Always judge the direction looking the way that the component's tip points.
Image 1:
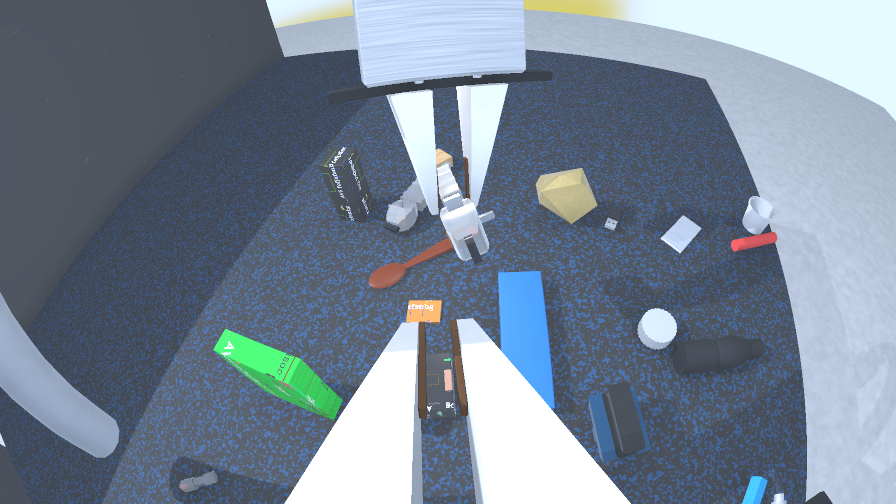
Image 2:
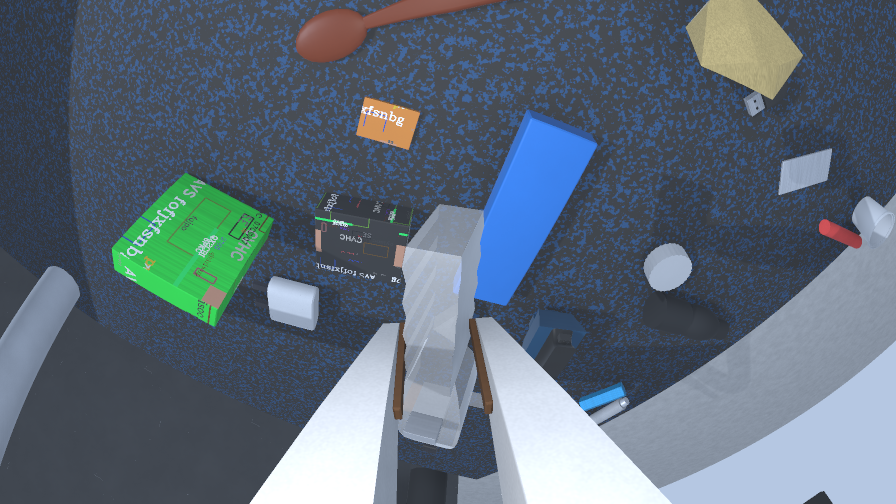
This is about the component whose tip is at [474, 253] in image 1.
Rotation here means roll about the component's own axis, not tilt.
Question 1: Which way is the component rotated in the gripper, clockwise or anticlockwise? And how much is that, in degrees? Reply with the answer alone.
18 degrees clockwise

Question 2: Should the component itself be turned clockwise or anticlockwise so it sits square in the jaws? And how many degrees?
18 degrees anticlockwise
